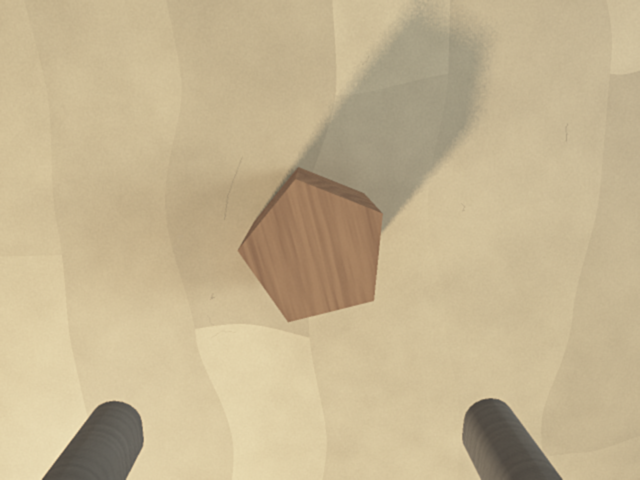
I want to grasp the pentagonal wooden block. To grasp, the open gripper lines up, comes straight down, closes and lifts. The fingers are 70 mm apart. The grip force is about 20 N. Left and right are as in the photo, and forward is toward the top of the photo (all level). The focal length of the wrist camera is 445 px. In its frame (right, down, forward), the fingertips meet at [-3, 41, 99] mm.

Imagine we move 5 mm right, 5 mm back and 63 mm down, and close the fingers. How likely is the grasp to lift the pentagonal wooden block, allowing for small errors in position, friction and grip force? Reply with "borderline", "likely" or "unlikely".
unlikely

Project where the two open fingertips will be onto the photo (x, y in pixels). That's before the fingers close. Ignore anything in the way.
[222, 326] and [414, 326]

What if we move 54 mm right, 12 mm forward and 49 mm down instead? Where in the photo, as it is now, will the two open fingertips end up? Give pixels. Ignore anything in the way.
[364, 293] and [575, 293]

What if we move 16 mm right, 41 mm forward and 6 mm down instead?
[212, 240] and [535, 241]
